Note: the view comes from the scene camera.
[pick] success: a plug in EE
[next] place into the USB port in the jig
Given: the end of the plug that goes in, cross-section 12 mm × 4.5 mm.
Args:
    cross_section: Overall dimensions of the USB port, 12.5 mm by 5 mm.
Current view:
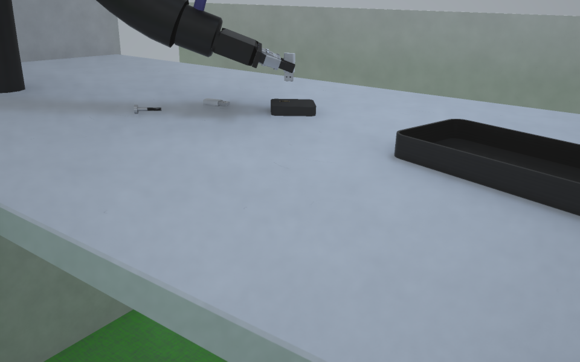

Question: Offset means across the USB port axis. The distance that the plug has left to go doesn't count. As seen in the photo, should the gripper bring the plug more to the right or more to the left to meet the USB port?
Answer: It should bring it more to the left.

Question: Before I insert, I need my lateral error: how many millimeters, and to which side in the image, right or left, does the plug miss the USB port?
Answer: 5.4 mm, right

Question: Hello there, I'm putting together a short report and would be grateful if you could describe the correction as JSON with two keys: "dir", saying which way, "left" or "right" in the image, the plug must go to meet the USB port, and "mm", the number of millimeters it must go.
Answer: {"dir": "left", "mm": 5.4}
